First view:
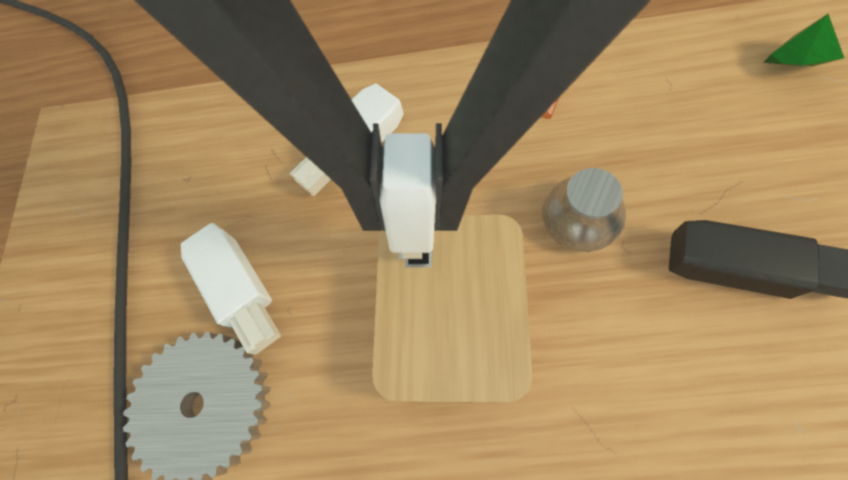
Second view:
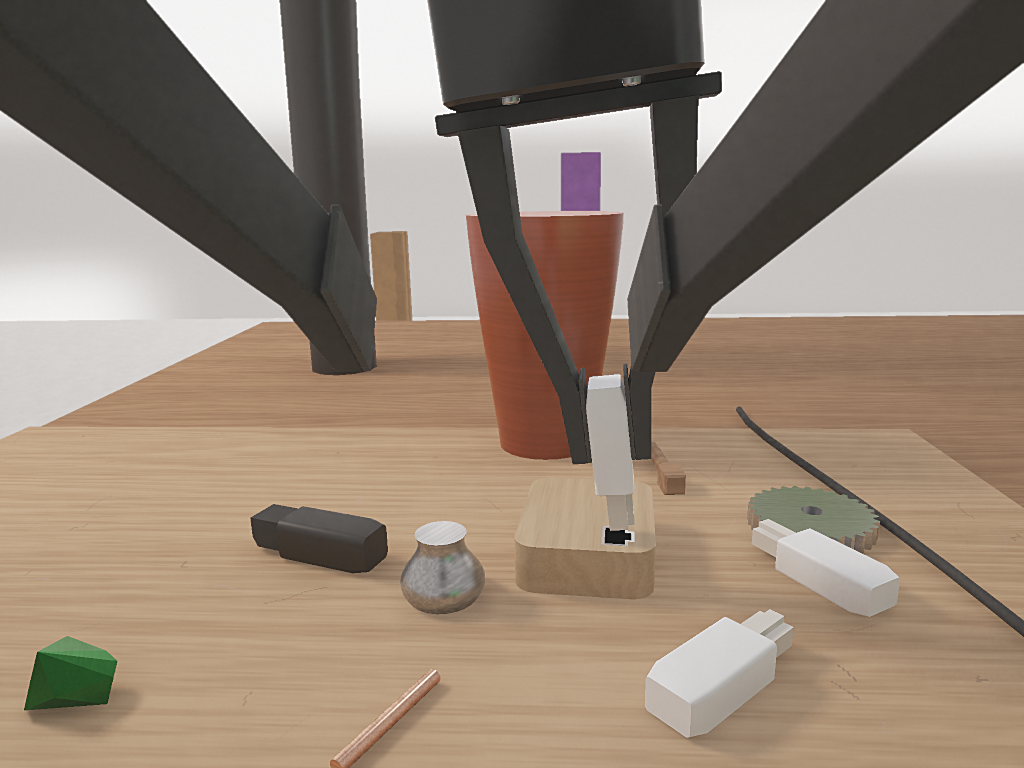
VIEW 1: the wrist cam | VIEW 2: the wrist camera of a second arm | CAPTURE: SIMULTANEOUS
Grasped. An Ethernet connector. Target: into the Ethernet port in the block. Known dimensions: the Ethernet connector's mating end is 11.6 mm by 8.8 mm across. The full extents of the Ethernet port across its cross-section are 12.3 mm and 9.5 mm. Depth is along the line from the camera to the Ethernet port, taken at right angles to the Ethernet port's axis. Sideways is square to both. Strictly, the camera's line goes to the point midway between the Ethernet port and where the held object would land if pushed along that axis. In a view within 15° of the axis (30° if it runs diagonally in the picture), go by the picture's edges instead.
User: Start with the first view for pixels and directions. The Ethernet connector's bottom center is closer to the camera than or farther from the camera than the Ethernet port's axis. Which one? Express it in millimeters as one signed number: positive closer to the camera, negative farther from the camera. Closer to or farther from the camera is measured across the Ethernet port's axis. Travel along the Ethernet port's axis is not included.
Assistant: -0.5

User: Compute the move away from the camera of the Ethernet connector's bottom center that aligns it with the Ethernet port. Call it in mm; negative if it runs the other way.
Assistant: -0.5

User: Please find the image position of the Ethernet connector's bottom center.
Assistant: (412, 242)

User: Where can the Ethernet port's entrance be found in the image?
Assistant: (418, 247)

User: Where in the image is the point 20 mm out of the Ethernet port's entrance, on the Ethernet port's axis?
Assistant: (410, 226)

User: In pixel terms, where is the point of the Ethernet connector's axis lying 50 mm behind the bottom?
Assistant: (407, 167)

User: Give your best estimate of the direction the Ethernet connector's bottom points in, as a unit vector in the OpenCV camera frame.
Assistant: [0.00, 0.37, 0.93]

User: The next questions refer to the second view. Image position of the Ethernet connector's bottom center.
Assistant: (619, 522)

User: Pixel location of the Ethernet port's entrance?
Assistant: (614, 535)

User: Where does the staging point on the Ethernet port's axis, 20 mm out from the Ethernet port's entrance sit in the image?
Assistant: (616, 484)

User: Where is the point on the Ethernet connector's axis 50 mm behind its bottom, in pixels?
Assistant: (605, 391)

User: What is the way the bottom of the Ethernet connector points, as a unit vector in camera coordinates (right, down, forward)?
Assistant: [0.13, 0.95, 0.27]

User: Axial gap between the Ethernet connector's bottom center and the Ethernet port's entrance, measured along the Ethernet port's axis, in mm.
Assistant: 5.3 mm

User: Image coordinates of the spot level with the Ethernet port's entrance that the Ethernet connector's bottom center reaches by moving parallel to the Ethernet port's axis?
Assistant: (619, 536)

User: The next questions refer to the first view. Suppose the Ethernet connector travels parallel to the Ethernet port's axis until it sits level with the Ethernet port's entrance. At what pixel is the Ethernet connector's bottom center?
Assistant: (414, 247)

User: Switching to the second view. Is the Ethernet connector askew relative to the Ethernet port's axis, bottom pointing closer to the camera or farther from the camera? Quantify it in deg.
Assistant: Farther, 1°

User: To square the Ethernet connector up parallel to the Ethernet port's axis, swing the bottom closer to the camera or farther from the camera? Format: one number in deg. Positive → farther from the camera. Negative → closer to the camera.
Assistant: -1

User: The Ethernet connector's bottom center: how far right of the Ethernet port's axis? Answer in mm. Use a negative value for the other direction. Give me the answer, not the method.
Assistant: 1.5

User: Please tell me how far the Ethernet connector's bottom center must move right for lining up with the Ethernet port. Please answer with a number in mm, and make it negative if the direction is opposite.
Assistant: -1.5
